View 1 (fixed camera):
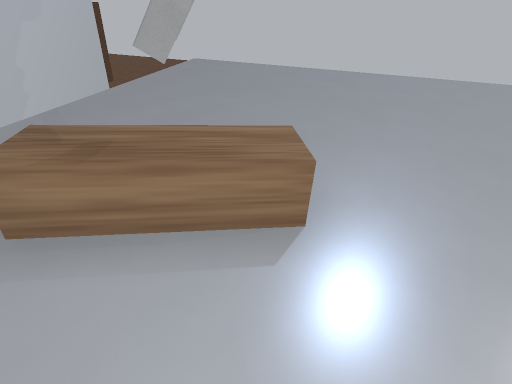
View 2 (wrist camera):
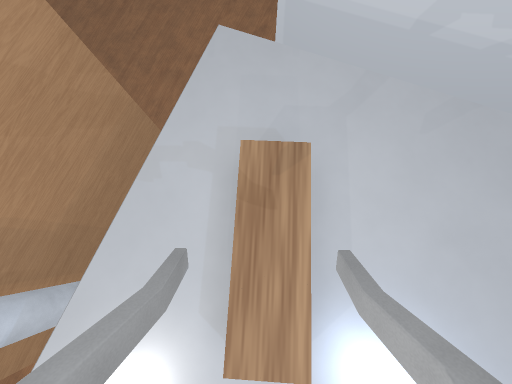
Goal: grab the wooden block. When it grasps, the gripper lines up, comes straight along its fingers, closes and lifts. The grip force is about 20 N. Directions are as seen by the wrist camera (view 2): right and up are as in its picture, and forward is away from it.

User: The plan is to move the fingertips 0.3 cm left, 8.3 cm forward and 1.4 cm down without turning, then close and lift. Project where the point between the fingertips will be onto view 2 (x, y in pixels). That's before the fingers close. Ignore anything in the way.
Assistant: (255, 247)

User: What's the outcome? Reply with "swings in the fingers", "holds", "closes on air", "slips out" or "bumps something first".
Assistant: bumps something first
